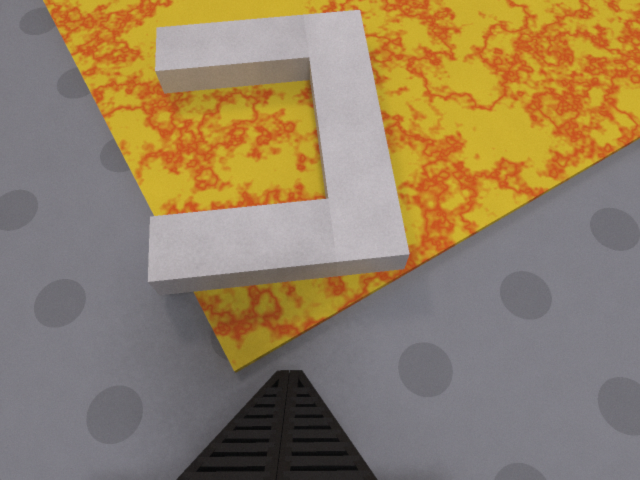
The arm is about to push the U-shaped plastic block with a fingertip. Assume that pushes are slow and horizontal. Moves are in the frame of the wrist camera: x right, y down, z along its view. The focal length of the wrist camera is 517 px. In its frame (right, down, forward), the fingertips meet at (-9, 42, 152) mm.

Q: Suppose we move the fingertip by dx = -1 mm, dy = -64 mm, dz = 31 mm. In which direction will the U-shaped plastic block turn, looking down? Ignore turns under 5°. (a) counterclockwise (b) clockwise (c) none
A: c

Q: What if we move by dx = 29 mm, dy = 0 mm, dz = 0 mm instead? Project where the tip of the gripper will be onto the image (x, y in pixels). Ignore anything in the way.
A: (389, 382)
